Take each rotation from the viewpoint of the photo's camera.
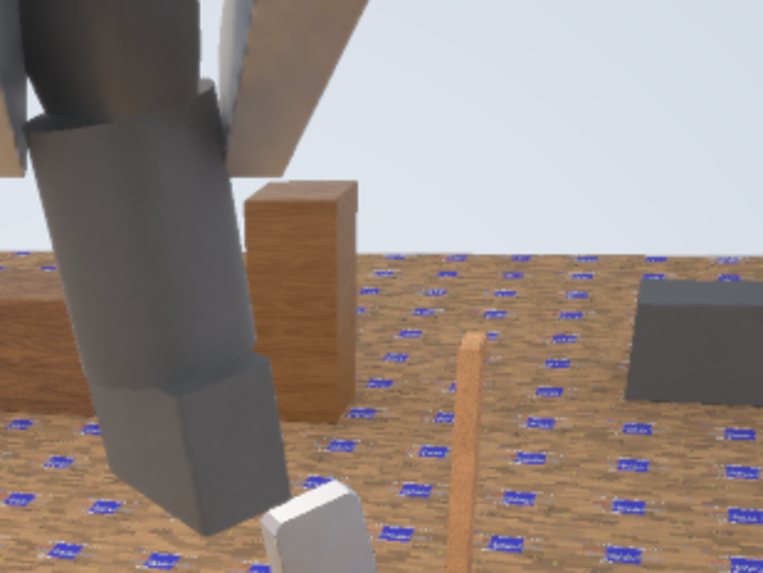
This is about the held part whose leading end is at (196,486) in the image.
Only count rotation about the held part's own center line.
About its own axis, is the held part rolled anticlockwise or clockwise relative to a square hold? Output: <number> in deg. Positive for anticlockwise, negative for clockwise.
27
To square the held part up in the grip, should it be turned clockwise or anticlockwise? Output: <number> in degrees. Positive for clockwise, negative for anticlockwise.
27
